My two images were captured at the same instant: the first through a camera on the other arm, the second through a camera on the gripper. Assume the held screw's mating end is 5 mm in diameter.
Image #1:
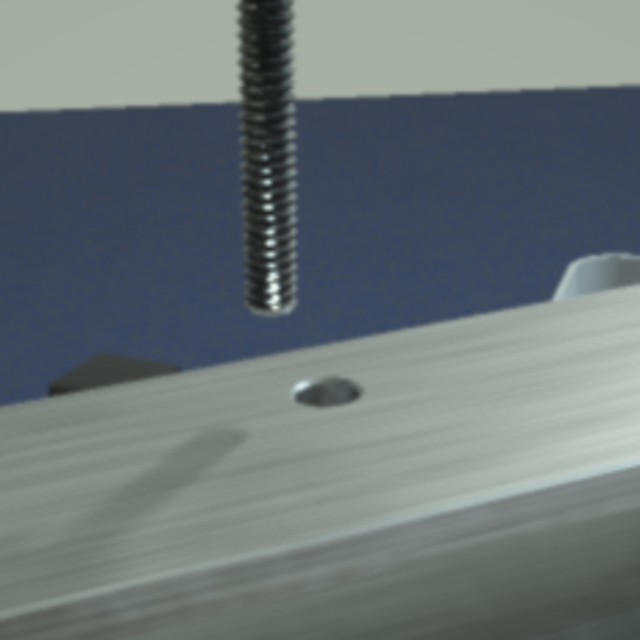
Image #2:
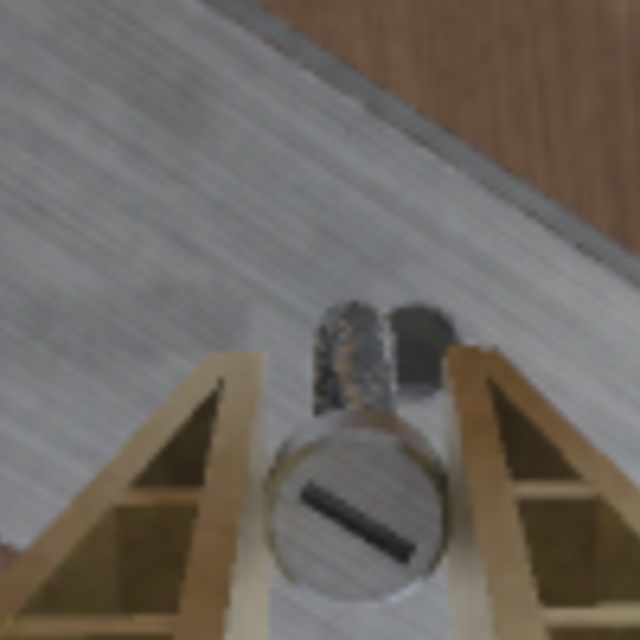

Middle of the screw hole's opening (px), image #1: (326, 391)
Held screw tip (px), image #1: (270, 306)
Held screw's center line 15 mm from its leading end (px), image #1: (267, 141)
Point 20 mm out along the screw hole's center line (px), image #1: (316, 184)
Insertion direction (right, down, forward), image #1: [0.04, 0.85, 0.53]
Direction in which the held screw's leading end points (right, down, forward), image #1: [-0.01, 0.83, 0.56]
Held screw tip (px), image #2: (354, 336)
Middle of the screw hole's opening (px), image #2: (413, 354)
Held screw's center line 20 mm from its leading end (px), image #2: (355, 427)
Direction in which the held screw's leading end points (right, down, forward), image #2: [-0.03, -0.32, 0.95]
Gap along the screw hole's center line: 9.4 mm
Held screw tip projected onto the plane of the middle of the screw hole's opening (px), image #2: (353, 309)
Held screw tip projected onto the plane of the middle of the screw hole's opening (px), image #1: (277, 400)
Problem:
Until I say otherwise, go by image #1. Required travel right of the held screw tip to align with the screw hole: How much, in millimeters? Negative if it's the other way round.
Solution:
4.9
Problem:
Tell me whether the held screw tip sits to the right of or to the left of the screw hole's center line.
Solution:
Left
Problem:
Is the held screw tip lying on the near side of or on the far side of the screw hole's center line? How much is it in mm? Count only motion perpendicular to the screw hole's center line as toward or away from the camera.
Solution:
1.4 mm to the near side
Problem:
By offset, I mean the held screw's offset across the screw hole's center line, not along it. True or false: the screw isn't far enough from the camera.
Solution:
True
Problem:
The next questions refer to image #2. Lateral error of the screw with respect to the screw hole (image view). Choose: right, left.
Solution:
Left
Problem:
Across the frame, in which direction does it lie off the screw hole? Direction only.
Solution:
left
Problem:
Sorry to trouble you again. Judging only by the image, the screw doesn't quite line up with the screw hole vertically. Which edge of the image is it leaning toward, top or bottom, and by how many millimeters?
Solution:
Top, 3.1 mm
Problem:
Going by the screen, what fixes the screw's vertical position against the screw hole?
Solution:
Bring it lower
